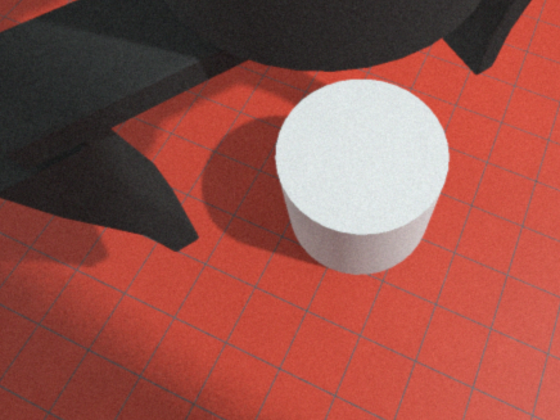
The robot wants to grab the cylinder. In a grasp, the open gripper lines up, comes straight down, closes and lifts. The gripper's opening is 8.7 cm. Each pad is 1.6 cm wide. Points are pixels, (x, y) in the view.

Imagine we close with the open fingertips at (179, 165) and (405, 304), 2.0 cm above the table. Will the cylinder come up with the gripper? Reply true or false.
false
